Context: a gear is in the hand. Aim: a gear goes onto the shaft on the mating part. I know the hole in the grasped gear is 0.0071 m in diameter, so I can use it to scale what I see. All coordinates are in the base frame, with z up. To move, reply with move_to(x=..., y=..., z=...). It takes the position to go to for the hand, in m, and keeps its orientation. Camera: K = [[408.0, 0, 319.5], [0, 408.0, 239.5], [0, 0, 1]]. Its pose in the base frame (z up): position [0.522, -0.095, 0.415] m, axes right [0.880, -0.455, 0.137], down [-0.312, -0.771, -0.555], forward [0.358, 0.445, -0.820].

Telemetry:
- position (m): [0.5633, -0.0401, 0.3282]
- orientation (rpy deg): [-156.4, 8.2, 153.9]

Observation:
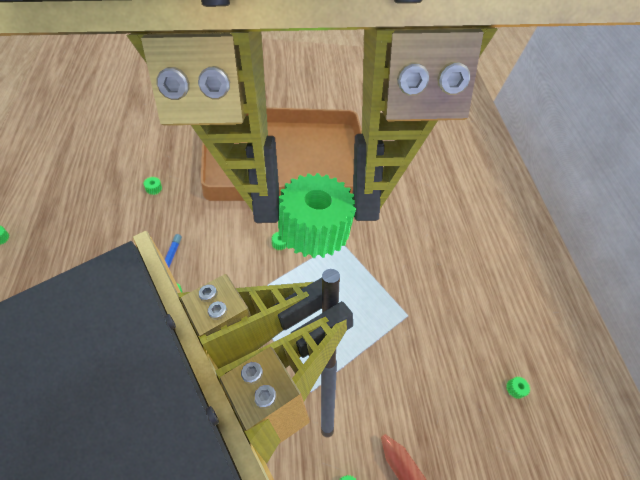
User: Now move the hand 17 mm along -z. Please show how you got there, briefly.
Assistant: Now at [0.5633, -0.0401, 0.3282]
Move by [0.0000, 0.0000, -0.0170]
x: 0.5633 + 0.0000 = 0.5633
y: -0.0401 + 0.0000 = -0.0401
z: 0.3282 - 0.0170 = 0.3112
Answer: move_to(x=0.5633, y=-0.0401, z=0.3112)
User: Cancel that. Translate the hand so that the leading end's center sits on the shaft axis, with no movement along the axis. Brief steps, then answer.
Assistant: Now at [0.5633, -0.0401, 0.3282]
Move by [0.0046, -0.0022, 0.0007]
x: 0.5633 + 0.0046 = 0.5679
y: -0.0401 - 0.0022 = -0.0423
z: 0.3282 + 0.0007 = 0.3289
Answer: move_to(x=0.5679, y=-0.0423, z=0.3289)
